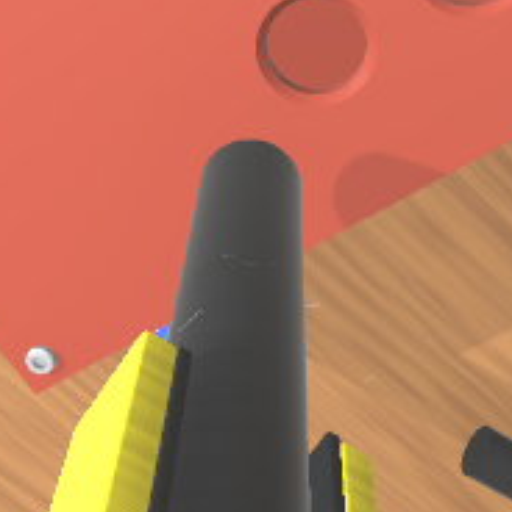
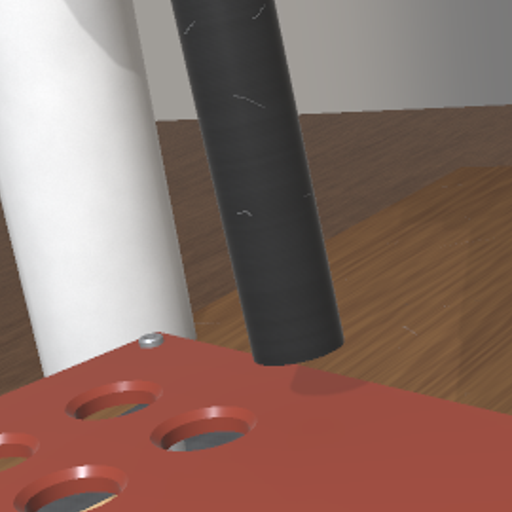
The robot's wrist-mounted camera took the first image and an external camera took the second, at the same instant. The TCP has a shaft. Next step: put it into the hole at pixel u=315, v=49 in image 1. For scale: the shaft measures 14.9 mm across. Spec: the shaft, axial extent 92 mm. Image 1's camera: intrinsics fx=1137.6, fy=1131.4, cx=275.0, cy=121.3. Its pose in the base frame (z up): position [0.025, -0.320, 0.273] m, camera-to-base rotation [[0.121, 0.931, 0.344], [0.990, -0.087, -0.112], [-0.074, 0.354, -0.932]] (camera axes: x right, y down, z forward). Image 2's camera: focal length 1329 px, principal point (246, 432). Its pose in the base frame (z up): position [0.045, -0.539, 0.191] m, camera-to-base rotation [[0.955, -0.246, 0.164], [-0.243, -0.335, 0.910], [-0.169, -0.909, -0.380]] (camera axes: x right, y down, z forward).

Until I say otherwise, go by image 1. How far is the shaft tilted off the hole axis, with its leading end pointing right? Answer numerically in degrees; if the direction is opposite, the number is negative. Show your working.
Leading end at (250, 186)
50 mm back along its center line: (234, 361)
If it were straight, that would be at (205, 378)
The difference has a component of 25.9 px right
At about 9.47 px/mm, that's 25.9 / 9.47 = 2.7 mm
Its back end leans asin(2.7 / 50) = 3° that way, so its leading end points left
=> -3
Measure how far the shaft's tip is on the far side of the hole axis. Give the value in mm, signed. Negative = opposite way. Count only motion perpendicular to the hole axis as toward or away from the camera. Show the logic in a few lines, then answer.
Image 1: leading end at (250, 186), hole at (315, 49)
Image 2: leading end at (298, 349), hole at (203, 428)
Let g be the gap along the axis, d the offset away from image 1's camera, and s the offset to the right in image 1
s ≈ -5.7 mm
In image 1 it looks 21.3 mm out along the axis: 0.3 g + 0.95 d + 0.05 s = 21.3
In image 2 it looks 9.3 mm out along the axis: 0.93 g - 0.06 d + 0.37 s = 9.3
Solving: g = 13.5 mm, d = 18.5 mm
=> 18.5
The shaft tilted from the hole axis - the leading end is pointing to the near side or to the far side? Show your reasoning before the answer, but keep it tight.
If it were straight, the shaft would be seen about 25° from end-on
It's seen about 22° from end-on
Its back end leans 25 - 22 = 3° to the near side, so its leading end points to the far side
=> far side
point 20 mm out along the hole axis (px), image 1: (309, 92)
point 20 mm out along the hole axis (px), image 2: (181, 316)
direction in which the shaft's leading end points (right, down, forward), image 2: [0.22, 0.92, 0.32]
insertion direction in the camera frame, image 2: [0.17, 0.91, 0.38]
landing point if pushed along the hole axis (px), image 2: (311, 426)
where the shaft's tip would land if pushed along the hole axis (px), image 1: (258, 152)
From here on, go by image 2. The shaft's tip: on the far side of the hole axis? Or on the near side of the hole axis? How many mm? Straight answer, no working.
near side, 7.7 mm
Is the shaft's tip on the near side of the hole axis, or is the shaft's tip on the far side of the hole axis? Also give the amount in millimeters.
near side, 7.7 mm
